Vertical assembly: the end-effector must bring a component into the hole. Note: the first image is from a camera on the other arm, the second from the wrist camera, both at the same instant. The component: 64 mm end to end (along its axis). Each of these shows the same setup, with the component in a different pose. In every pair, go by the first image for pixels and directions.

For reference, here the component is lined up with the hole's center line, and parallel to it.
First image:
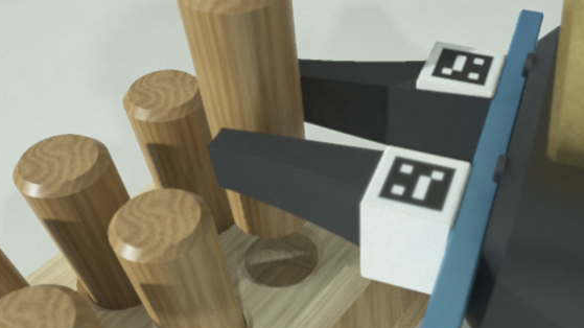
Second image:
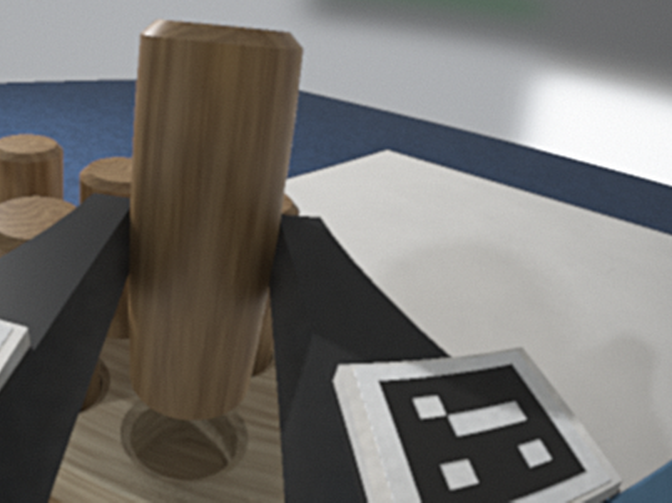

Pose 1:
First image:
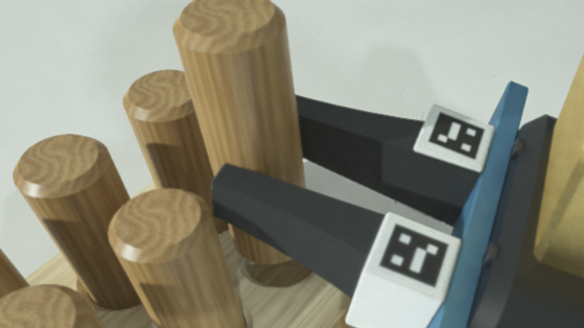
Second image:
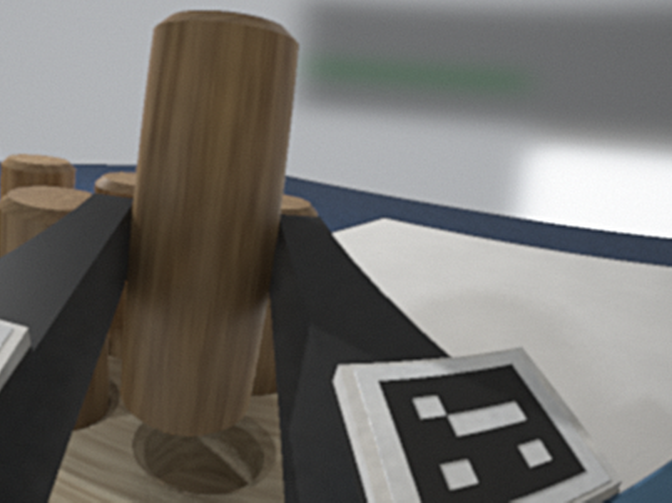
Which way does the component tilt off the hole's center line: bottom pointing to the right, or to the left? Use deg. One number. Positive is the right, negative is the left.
1
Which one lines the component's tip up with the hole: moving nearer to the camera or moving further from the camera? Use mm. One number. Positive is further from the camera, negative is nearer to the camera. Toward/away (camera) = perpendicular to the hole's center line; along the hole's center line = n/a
4.5
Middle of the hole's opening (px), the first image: (280, 253)
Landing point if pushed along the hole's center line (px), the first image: (278, 265)
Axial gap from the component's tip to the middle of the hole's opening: 11.5 mm

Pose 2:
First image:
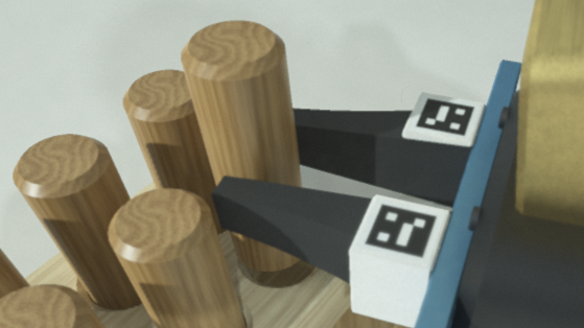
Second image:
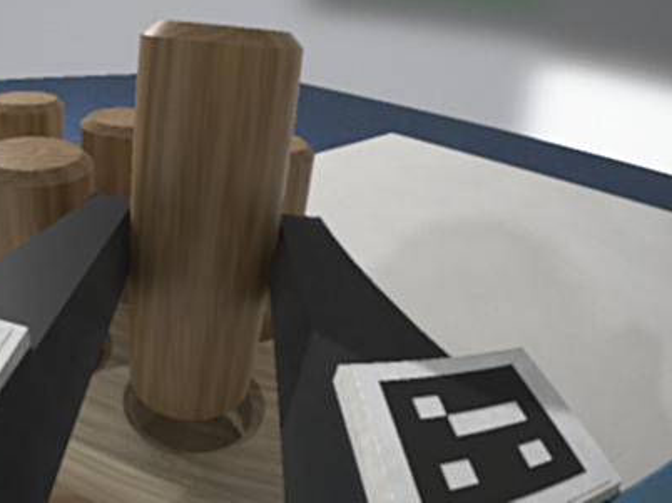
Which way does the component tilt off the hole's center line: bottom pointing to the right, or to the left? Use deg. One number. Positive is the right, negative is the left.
0
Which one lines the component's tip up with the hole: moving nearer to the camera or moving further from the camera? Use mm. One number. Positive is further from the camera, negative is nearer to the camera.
0.2
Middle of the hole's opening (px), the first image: (280, 253)
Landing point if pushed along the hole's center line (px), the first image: (274, 255)
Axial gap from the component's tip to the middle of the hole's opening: 3.5 mm

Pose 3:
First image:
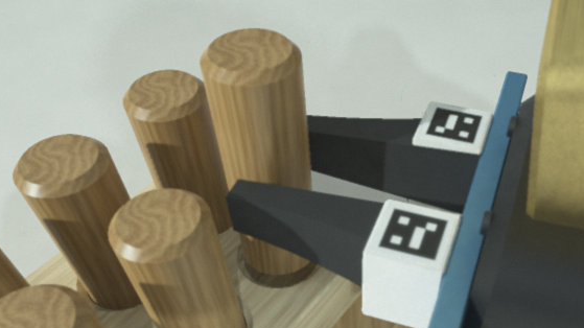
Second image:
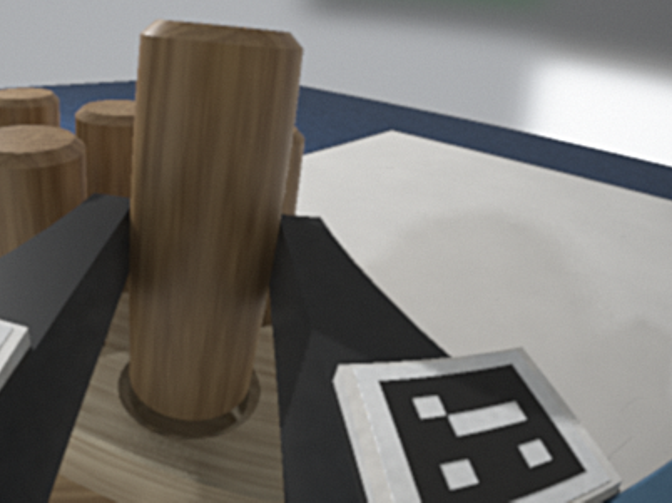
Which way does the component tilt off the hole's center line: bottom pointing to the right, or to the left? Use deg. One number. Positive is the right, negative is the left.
-1
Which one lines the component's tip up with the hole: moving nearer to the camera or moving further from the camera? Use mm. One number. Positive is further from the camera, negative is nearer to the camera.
0.1
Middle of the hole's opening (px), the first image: (280, 253)
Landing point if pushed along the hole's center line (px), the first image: (281, 253)
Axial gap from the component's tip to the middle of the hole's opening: 0.9 mm

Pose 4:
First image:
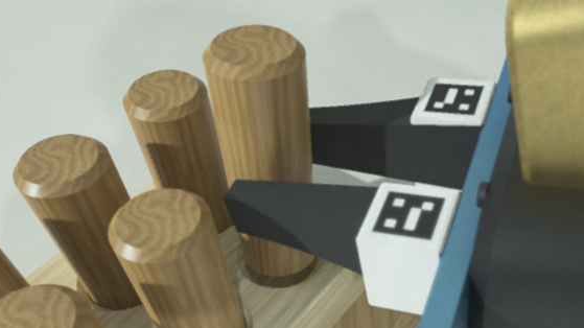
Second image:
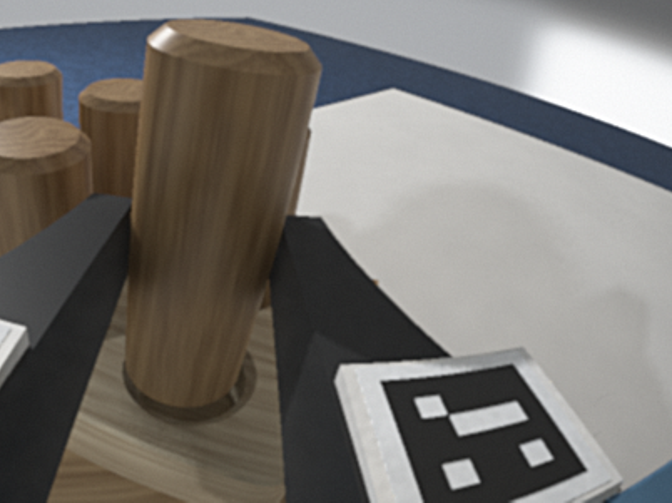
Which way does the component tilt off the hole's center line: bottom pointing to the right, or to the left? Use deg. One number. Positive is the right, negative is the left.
-2
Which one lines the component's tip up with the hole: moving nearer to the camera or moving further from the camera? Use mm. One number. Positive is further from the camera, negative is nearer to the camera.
1.9
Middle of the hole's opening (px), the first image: (280, 253)
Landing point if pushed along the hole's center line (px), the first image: (281, 258)
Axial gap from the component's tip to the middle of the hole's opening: 2.2 mm
